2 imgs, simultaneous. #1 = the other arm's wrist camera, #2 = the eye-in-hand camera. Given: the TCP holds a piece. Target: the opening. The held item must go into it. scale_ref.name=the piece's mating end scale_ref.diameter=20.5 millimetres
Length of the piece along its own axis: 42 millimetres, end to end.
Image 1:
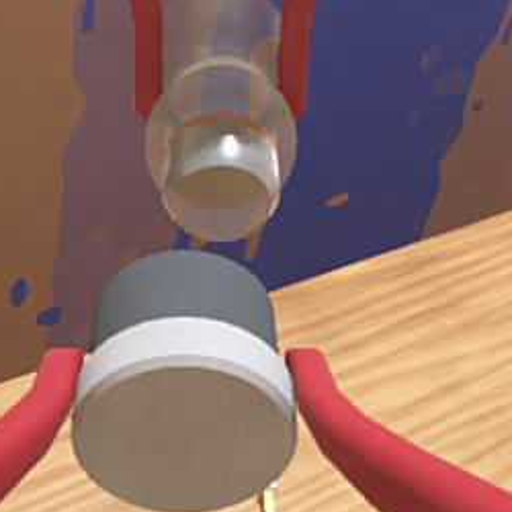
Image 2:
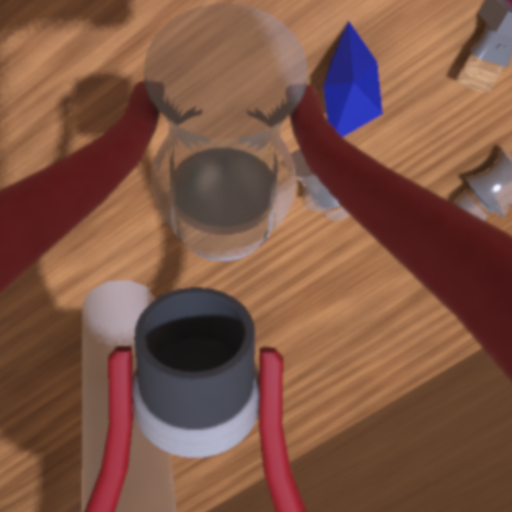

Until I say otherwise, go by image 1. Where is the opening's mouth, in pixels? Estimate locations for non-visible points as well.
(184, 322)
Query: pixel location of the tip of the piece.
(220, 204)
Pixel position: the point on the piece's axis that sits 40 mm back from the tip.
(220, 67)
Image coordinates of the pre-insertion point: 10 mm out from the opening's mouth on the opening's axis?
(184, 281)
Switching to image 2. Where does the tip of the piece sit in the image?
(222, 225)
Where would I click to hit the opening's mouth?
(194, 330)
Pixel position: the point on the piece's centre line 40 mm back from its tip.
(225, 75)
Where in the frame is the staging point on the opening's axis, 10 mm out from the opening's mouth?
(193, 298)
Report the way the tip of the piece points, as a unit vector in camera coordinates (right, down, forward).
[-0.02, 0.75, 0.66]
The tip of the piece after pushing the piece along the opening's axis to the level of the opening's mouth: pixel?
(222, 332)
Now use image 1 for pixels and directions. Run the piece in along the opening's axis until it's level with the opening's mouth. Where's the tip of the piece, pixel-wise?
(226, 319)
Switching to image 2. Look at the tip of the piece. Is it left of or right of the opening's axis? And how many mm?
right, 6 mm
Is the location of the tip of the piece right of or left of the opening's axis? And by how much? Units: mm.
right, 6 mm
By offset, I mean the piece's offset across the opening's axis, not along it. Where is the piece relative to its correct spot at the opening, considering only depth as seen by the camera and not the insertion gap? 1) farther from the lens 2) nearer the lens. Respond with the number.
2
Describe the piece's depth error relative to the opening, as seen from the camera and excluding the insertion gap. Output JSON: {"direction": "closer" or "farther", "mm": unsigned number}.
{"direction": "closer", "mm": 1}
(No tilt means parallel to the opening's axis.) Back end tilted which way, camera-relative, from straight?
Toward the camera.
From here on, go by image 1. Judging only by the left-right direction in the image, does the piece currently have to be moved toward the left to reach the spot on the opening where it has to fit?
Yes
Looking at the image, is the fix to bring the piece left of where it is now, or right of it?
The fix is to bring it left.
